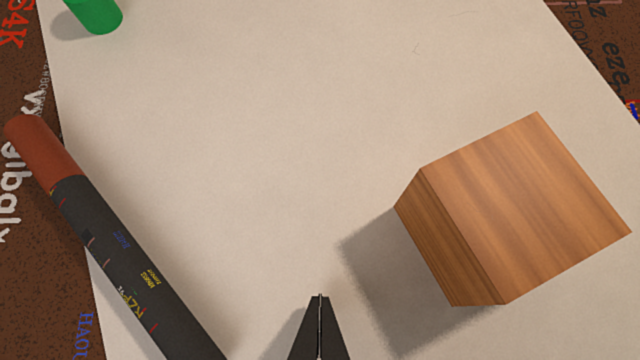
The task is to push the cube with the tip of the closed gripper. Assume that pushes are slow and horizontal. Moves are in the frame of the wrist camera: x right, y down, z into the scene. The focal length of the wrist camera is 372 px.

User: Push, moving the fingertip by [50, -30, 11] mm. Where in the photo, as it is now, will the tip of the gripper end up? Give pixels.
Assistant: [438, 227]

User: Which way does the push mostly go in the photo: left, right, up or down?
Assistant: right

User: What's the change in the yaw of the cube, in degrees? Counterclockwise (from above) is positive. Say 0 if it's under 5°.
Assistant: -9
